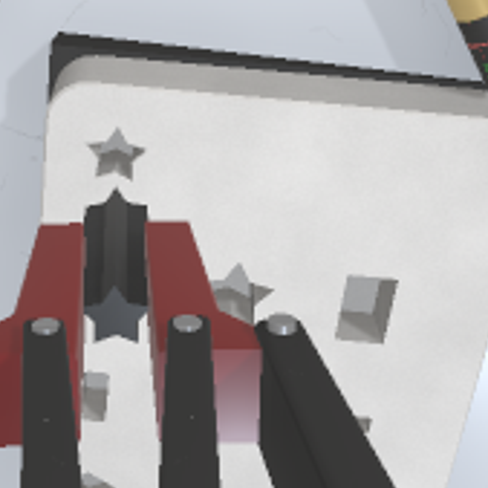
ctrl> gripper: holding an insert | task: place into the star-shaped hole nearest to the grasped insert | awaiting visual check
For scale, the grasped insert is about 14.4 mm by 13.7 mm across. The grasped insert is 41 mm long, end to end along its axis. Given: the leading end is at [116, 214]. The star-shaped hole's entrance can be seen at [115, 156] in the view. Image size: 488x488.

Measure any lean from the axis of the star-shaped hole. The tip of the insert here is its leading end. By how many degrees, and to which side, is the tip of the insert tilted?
3° to the left
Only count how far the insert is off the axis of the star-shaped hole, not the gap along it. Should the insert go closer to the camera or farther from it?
Closer
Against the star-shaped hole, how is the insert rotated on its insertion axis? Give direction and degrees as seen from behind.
Anticlockwise 6°
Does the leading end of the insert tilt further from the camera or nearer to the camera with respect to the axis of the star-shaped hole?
Nearer
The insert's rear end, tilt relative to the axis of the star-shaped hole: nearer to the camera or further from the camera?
Further
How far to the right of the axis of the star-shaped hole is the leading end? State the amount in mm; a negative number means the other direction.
2.1
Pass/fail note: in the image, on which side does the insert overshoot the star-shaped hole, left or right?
Right
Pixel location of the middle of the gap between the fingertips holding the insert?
[114, 259]
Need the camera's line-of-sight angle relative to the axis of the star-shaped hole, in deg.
23 degrees
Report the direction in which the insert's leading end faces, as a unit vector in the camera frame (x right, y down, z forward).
[0.03, -0.46, 0.89]
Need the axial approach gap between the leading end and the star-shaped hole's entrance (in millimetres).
25.1 mm
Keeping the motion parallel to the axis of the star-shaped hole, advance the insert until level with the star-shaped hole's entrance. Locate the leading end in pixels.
[121, 171]
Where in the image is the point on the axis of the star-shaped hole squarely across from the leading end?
[109, 199]
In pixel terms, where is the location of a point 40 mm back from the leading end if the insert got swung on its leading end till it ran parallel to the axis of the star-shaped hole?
[105, 306]
